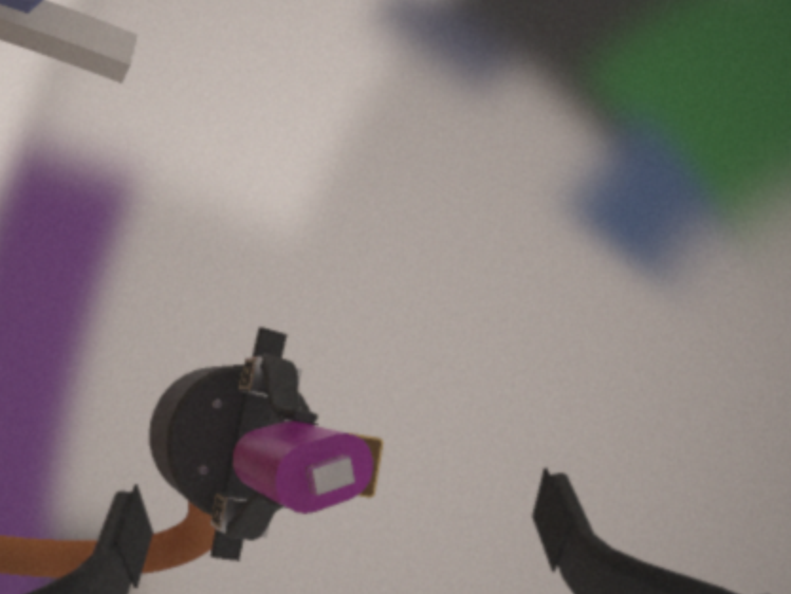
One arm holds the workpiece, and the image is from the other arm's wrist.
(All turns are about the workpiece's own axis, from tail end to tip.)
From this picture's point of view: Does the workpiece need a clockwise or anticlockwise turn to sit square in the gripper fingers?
clockwise

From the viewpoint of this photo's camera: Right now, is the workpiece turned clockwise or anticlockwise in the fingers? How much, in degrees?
26 degrees anticlockwise

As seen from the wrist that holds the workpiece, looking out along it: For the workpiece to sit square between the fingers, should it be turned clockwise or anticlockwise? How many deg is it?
26 degrees anticlockwise
